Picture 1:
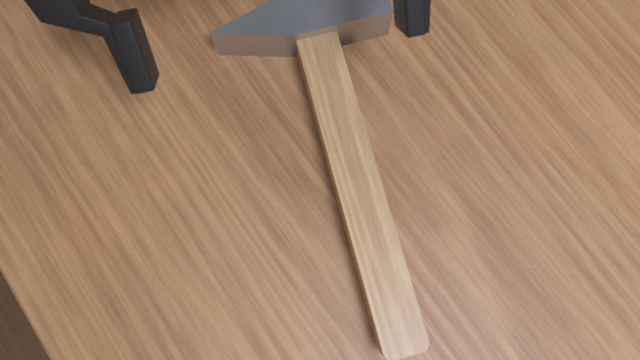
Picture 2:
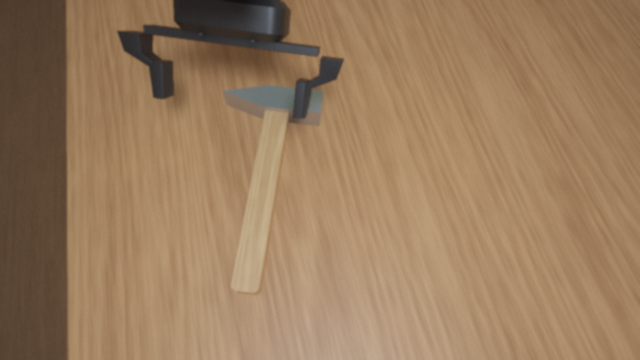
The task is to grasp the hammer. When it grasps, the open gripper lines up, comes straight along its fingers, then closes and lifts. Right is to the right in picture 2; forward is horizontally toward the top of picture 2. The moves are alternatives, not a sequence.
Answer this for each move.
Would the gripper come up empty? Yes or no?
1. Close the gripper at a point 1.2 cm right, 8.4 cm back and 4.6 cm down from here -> Yes
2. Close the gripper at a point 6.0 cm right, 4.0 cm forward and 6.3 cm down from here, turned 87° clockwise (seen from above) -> No
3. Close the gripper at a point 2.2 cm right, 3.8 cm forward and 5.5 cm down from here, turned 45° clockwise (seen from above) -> Yes
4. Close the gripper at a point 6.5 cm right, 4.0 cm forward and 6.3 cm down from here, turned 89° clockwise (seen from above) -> No
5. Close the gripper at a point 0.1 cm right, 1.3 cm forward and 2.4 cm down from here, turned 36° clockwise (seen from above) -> Yes
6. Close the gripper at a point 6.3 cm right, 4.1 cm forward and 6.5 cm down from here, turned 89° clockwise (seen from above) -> No
